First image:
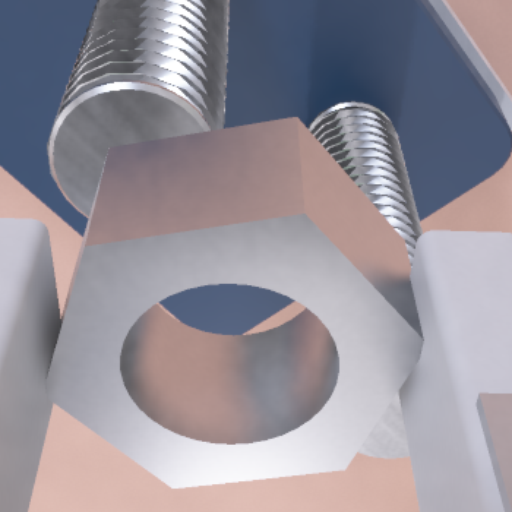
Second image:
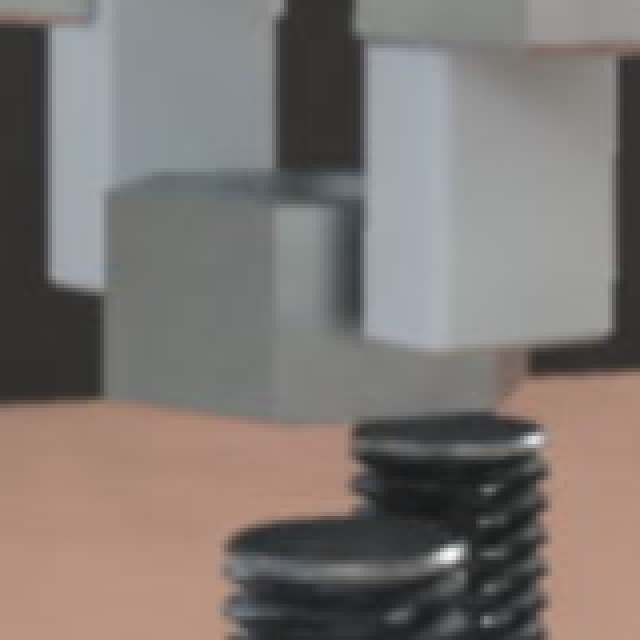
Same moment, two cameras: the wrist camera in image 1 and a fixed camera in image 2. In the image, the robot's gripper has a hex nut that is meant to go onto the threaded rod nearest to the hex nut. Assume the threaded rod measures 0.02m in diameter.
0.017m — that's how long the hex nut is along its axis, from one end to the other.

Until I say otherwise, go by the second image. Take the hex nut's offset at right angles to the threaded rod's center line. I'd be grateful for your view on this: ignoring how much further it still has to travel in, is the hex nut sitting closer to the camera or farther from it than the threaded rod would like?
farther
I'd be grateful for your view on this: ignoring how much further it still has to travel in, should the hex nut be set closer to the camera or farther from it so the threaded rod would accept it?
closer
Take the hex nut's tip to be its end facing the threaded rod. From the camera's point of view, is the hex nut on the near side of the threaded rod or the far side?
The far side.
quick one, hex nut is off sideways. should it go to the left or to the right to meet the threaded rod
to the right
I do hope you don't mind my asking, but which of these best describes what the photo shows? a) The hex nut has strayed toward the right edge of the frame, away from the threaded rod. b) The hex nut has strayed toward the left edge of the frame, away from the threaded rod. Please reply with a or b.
b
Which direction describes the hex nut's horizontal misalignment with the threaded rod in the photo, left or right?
Left
